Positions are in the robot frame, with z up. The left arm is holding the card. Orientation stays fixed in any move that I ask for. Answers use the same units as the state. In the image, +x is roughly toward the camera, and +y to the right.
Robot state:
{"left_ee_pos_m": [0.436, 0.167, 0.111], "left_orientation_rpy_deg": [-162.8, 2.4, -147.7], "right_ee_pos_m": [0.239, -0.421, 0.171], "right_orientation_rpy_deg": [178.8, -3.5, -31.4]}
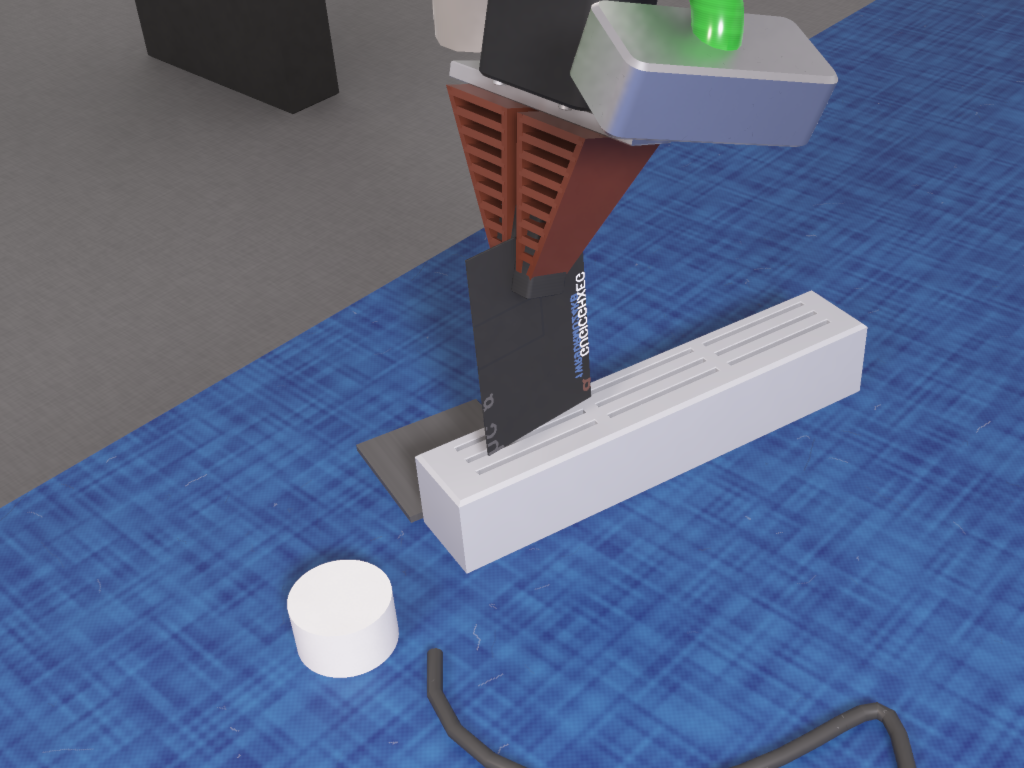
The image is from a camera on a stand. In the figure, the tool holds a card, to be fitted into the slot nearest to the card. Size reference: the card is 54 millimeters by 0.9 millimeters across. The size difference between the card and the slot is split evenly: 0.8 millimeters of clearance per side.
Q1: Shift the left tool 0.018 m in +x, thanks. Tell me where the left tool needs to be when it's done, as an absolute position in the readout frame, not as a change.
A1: [0.454, 0.167, 0.111]
